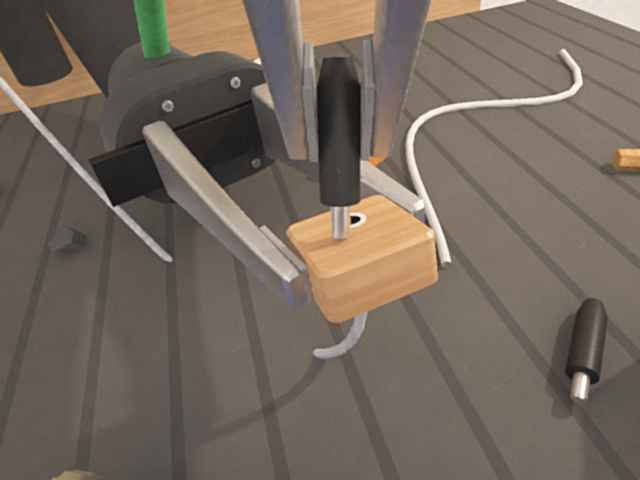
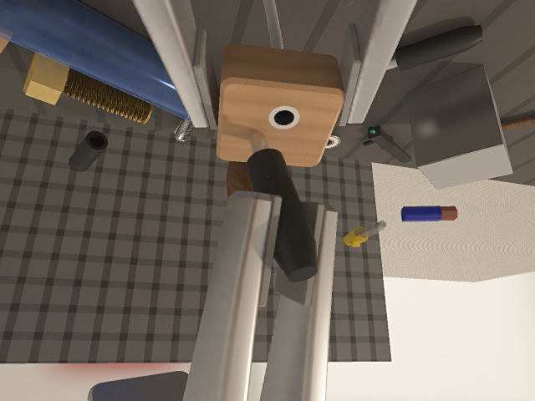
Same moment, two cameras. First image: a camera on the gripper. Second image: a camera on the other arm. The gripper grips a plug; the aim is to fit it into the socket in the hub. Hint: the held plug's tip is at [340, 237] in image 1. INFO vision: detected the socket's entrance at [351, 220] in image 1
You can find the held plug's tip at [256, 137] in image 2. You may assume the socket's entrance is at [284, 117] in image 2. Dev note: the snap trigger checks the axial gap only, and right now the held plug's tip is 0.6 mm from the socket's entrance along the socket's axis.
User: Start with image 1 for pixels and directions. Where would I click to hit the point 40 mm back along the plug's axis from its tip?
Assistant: [338, 91]
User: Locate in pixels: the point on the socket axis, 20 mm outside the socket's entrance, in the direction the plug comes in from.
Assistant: [340, 159]
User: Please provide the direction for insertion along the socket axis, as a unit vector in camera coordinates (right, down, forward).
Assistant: [0.20, 0.85, 0.49]
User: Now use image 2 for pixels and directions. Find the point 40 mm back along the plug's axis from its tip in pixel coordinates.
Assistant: [293, 245]
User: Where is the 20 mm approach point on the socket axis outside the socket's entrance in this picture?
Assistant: [288, 170]
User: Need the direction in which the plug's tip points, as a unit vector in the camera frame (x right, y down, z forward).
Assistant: [-0.24, -0.77, 0.59]
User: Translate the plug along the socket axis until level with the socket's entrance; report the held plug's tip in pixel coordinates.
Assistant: [256, 136]
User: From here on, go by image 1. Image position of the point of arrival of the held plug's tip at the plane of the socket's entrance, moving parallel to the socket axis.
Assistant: [341, 239]
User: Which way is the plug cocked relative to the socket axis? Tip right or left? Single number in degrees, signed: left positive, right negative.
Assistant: 10
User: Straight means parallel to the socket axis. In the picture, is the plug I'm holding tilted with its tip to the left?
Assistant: Yes
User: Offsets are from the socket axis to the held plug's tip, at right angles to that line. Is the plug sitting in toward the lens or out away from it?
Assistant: in
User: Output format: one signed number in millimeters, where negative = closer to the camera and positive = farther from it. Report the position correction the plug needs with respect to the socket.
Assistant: 10.4
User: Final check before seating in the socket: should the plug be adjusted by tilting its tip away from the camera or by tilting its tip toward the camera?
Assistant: It should be adjusted by tilting its tip 8° away from the camera.
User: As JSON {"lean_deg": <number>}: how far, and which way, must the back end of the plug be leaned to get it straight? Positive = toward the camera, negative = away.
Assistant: {"lean_deg": 8}
